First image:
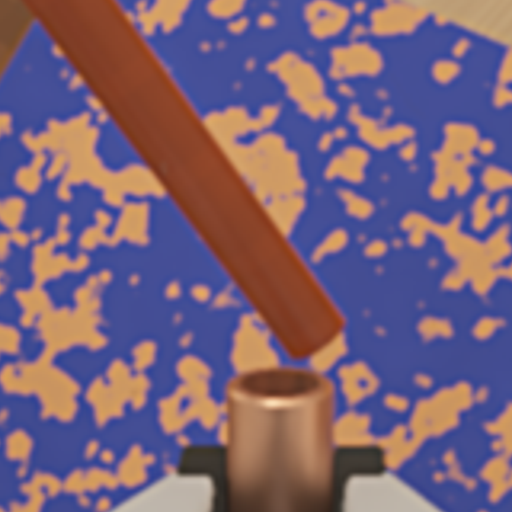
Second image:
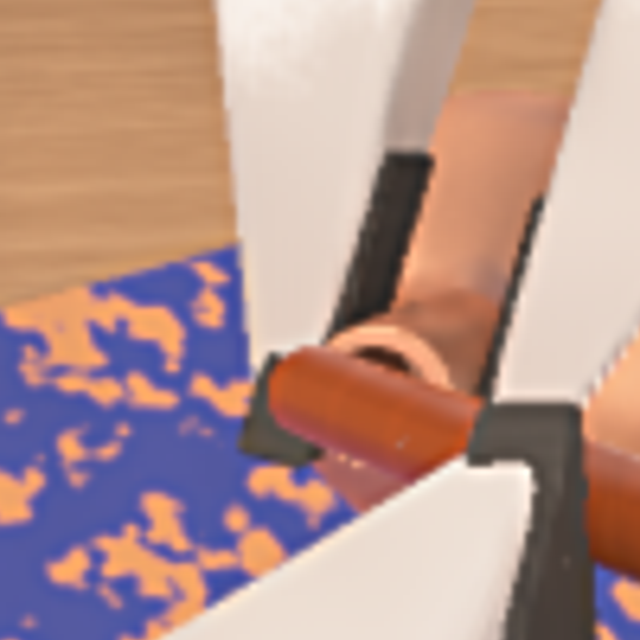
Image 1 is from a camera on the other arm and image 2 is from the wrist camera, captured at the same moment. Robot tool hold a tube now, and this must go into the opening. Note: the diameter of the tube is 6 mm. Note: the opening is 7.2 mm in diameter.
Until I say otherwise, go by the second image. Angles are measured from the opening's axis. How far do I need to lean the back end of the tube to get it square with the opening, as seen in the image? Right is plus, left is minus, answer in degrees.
-34°

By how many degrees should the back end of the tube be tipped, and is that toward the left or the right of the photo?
34°, toward the left.

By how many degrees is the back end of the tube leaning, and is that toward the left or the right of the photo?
34°, toward the right.

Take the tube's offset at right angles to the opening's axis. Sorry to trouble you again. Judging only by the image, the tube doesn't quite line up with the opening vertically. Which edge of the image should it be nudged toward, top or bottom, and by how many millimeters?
Bottom, 1.1 mm

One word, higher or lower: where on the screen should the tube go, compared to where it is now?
lower

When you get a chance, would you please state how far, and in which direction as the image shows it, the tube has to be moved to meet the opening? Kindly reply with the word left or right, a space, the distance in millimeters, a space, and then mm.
right 3.2 mm

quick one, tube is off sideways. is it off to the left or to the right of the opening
to the left

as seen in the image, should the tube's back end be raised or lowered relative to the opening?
it should be raised.

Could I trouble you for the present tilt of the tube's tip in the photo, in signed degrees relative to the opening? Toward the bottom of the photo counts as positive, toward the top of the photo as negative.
-3°

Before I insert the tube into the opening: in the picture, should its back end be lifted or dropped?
Lifted
